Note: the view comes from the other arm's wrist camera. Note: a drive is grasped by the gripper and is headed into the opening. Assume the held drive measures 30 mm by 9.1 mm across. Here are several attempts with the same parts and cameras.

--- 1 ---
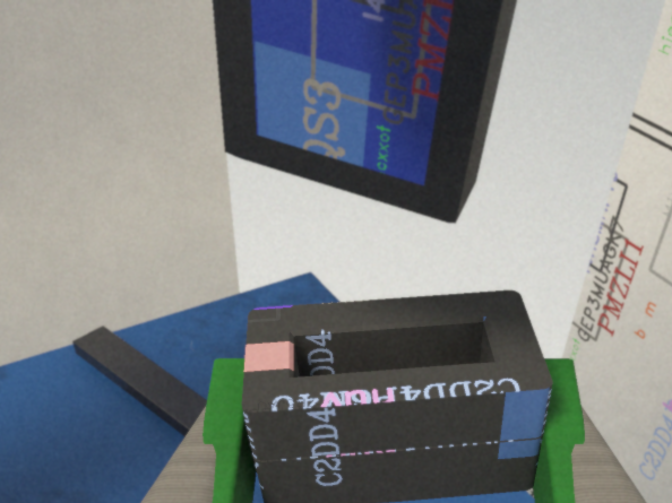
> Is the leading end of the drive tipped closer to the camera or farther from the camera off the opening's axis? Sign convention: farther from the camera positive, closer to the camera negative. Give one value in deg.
+8

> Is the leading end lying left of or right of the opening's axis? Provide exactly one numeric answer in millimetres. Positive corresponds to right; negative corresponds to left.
-5

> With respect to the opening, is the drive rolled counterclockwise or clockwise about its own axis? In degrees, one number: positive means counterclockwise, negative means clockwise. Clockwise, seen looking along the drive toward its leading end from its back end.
-25
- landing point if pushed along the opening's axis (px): (362, 360)

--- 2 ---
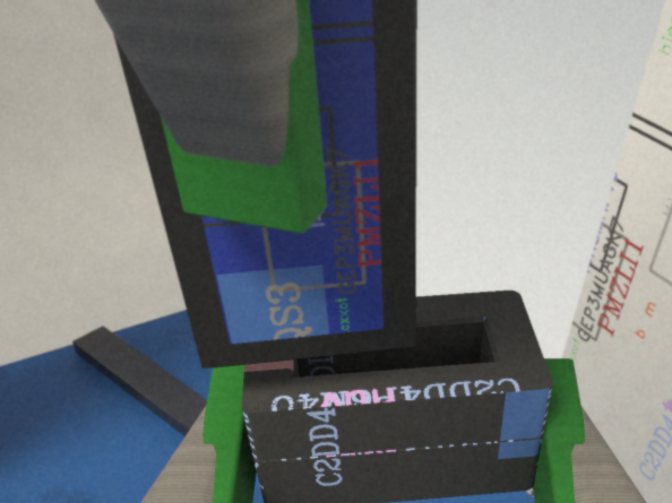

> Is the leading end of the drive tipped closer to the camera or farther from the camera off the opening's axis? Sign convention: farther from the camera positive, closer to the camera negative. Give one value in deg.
0

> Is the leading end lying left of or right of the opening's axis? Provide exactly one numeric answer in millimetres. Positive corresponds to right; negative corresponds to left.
-12

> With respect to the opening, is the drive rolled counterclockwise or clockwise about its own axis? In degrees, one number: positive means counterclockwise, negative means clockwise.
+2
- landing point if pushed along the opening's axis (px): (313, 374)

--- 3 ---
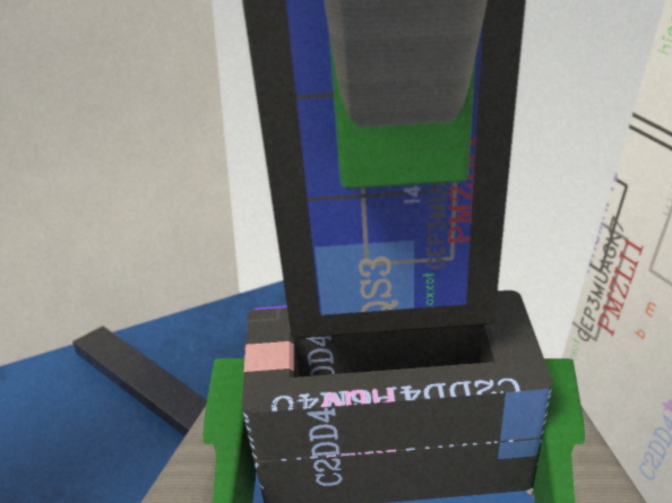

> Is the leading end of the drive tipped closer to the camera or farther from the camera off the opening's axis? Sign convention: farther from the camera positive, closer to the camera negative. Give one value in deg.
0

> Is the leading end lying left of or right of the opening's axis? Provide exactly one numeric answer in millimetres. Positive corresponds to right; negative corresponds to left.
0

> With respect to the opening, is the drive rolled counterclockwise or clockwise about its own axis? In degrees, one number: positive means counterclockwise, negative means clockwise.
0
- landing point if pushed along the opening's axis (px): (391, 345)

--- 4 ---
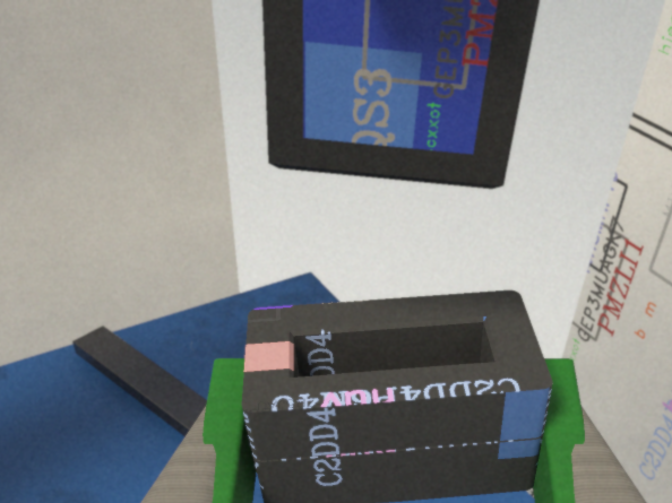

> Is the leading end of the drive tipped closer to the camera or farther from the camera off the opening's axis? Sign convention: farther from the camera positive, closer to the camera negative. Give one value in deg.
-1

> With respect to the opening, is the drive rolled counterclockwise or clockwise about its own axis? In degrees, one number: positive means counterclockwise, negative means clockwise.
-8
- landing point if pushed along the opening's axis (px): (391, 337)

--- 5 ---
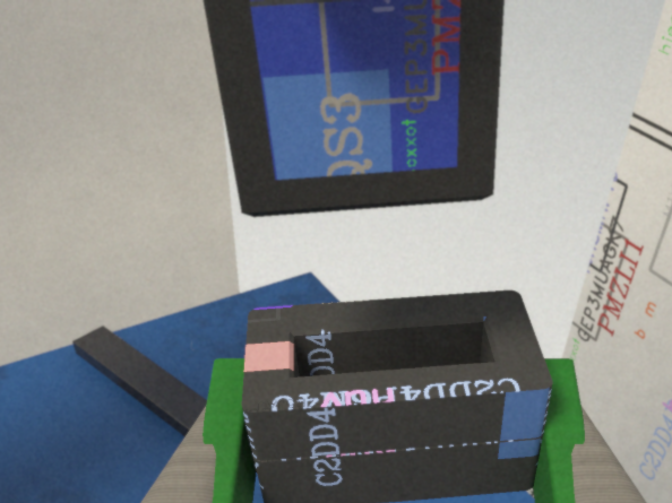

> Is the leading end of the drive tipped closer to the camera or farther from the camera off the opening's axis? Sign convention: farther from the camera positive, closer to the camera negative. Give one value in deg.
-4

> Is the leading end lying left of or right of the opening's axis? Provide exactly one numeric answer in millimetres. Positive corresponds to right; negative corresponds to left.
-3

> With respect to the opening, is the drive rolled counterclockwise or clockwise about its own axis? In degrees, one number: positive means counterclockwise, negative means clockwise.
0
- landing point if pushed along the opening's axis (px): (375, 372)

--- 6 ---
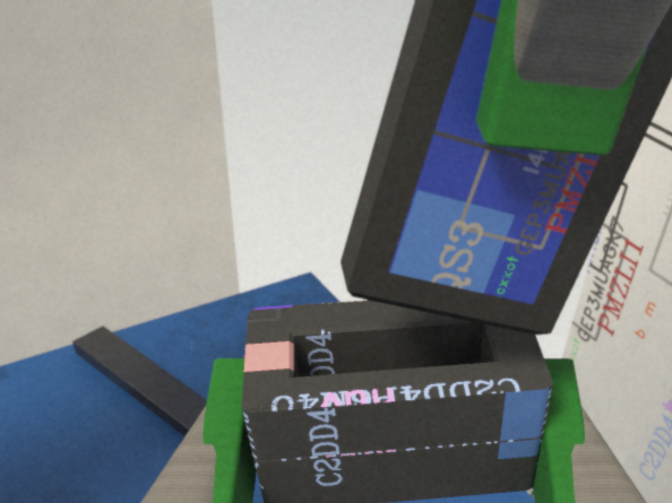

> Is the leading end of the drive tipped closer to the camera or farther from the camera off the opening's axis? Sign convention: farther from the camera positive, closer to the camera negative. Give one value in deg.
-12

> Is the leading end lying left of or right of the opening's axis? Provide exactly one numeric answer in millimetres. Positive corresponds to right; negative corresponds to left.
+8

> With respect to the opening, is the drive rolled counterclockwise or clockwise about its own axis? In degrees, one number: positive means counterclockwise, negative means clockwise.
+2
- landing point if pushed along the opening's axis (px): (441, 368)

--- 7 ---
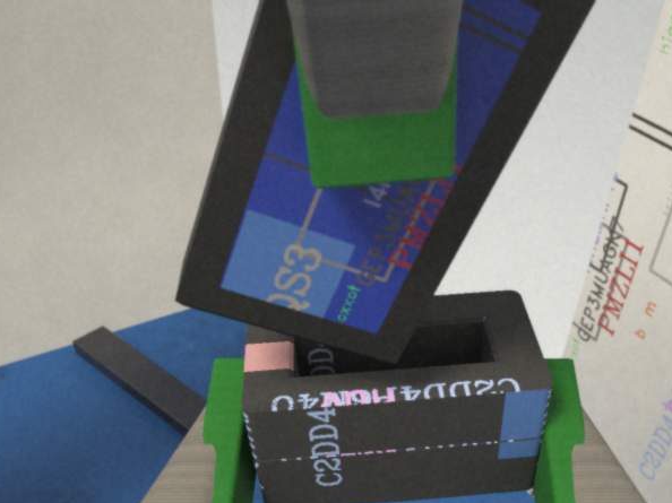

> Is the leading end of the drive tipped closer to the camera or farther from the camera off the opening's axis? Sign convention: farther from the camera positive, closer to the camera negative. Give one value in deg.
-2

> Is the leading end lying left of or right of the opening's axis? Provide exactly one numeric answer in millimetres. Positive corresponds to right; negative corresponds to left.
-15

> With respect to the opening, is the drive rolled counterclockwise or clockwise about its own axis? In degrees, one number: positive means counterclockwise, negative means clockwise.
0
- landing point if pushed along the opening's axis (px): (299, 392)

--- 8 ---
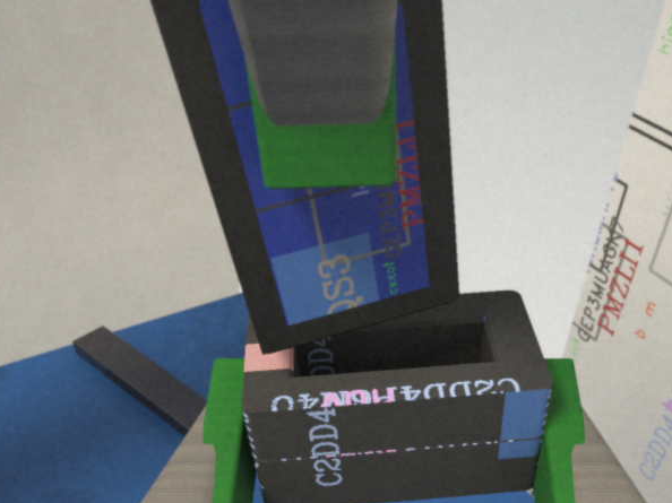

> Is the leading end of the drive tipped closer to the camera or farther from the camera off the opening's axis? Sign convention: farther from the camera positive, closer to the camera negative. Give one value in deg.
+1

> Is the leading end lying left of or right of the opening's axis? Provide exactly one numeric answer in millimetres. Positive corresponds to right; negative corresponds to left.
-5

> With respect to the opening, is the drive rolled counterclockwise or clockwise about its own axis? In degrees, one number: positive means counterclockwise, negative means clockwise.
+12
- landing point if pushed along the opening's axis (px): (358, 350)
